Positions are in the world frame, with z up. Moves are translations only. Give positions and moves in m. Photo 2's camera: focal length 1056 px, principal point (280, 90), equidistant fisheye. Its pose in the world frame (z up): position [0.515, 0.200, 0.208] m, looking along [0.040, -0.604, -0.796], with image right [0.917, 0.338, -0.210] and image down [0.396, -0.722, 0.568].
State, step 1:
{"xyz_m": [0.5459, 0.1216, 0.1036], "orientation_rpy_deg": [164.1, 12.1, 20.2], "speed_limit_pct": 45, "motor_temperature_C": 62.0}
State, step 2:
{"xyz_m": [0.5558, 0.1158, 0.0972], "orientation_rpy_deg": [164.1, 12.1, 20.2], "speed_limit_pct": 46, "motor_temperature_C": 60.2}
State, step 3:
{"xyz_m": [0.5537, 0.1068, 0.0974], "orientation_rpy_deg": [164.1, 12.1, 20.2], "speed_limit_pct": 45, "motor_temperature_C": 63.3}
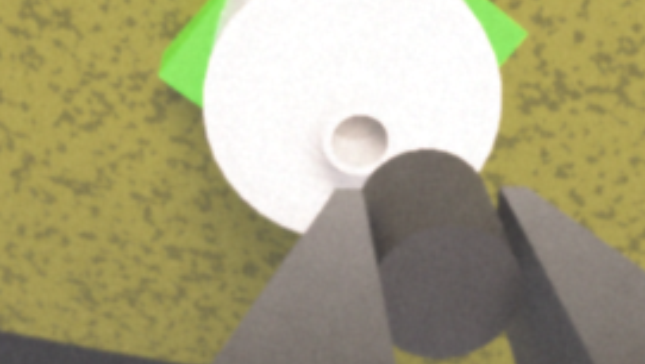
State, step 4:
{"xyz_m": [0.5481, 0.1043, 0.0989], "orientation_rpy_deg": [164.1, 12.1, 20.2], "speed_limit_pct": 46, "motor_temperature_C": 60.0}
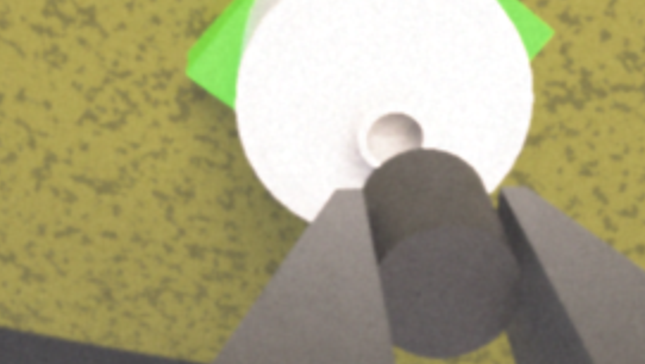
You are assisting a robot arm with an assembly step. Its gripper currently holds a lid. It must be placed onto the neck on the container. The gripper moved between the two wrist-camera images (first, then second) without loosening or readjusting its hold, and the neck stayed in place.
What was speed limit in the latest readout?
46%

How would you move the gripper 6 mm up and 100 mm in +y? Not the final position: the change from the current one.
[0.0000, 0.1000, 0.0060]

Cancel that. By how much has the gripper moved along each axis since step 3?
[-0.0056, -0.0025, 0.0015]
